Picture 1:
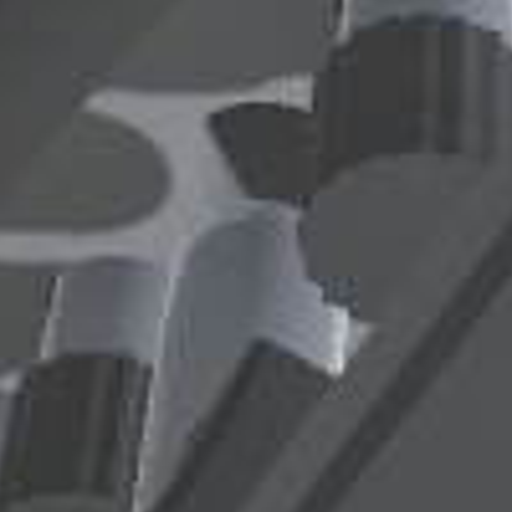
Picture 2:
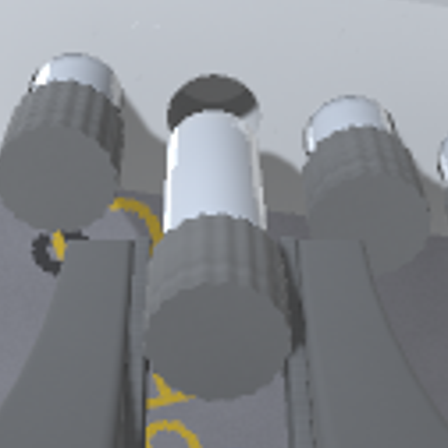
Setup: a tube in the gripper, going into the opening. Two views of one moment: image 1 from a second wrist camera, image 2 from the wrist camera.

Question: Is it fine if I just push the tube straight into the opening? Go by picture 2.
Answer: Yes. It's lined up and straight, so slide it straight in.
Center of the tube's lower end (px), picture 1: (261, 259)
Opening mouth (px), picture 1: (270, 172)
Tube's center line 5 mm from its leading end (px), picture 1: (254, 316)
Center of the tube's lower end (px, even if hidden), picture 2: (213, 147)
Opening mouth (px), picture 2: (213, 117)
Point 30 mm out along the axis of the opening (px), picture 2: (215, 244)
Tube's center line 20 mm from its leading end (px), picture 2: (215, 235)
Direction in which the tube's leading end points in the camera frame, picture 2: [0.00, -0.47, 0.89]
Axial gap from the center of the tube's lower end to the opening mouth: 8.3 mm
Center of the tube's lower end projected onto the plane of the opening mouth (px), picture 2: (212, 117)
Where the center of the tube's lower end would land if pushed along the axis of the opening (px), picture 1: (271, 171)
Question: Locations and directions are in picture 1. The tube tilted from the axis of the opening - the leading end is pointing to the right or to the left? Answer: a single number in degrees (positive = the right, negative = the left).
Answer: 0
